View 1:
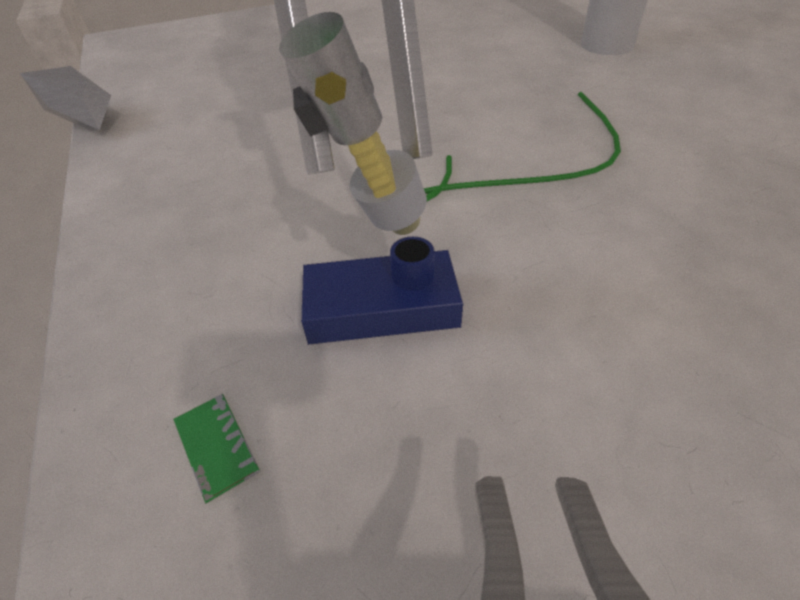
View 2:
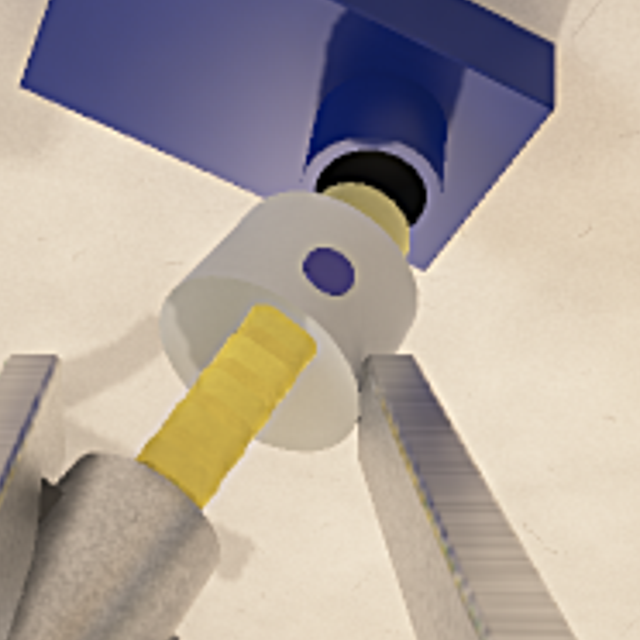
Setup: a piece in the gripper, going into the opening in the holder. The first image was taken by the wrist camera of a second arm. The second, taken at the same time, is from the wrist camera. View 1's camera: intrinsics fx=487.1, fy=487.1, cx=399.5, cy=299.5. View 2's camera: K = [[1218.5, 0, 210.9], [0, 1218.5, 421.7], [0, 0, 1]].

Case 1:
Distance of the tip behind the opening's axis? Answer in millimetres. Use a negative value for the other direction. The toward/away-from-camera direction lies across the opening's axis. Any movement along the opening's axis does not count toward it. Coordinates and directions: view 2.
-4.7
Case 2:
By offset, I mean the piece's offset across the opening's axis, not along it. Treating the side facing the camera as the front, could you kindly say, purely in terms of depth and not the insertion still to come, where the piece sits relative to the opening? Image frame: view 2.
In front of it
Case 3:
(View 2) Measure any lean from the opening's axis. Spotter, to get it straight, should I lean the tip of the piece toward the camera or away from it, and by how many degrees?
Away from the camera, 2°
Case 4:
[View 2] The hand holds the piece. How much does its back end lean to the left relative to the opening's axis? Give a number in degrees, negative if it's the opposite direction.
+20
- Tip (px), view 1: [405, 222]
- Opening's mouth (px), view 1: [412, 250]
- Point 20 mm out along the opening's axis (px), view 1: [411, 213]
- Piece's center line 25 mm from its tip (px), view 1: [385, 182]
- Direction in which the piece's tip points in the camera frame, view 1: [0.32, 0.50, 0.81]
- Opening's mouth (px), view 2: [370, 196]
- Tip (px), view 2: [363, 225]
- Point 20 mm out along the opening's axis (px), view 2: [355, 293]
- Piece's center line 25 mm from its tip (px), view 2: [271, 348]
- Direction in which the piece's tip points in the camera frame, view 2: [0.51, -0.67, 0.55]
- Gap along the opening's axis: 12.1 mm
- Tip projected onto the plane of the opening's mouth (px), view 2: [372, 168]
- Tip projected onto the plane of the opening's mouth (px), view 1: [406, 244]
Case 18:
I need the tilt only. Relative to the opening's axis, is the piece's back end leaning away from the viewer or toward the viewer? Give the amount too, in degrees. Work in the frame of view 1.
11° toward
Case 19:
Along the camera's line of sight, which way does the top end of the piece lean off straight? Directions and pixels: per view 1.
Toward the camera
